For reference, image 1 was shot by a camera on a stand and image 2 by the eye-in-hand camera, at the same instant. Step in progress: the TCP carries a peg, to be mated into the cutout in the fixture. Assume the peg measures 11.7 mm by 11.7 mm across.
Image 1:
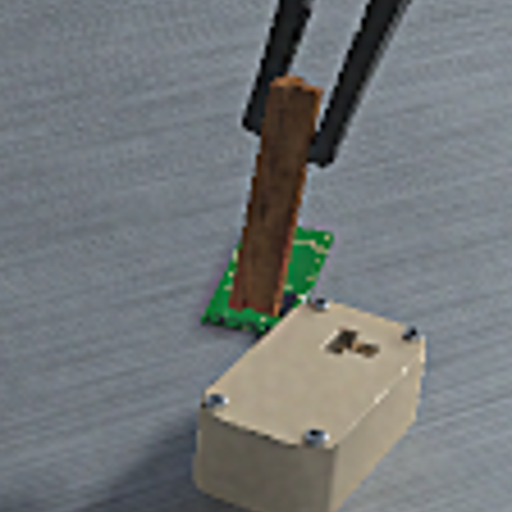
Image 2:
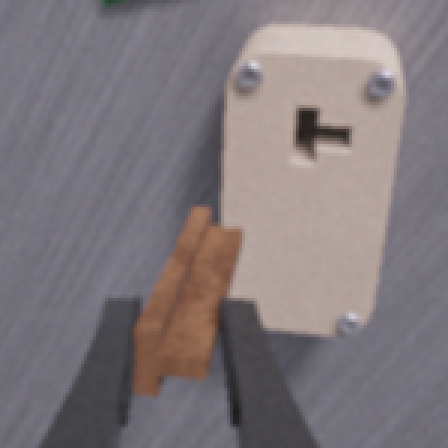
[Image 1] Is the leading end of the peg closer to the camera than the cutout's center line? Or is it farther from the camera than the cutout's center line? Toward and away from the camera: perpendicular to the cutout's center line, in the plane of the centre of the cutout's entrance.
Closer
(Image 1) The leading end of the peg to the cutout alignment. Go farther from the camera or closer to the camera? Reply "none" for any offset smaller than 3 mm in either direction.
Farther
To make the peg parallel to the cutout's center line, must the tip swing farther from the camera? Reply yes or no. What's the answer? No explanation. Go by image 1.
Yes
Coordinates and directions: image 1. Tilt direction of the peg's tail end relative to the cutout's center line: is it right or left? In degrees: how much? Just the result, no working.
Right, 5 degrees
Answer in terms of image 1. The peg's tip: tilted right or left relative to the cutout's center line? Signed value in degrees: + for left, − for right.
5
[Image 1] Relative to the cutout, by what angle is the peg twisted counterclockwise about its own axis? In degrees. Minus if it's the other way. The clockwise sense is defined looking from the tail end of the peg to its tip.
0
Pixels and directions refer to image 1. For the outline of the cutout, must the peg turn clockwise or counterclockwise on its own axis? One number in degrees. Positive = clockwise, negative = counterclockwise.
0
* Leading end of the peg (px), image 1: [256, 308]
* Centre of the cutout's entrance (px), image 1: [352, 345]
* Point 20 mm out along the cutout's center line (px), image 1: [361, 282]
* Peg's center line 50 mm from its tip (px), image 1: [290, 135]
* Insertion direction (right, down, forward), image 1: [-0.08, 0.84, 0.53]
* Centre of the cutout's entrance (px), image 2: [321, 137]
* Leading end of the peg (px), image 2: [218, 233]
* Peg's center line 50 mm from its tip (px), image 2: [184, 327]
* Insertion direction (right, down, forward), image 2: [0.19, -0.49, 0.85]
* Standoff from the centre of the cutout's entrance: 14.2 mm
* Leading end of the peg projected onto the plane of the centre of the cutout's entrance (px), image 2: [226, 207]
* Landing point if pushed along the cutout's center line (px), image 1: [251, 352]
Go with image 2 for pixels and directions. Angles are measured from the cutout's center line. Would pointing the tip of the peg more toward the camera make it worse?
No
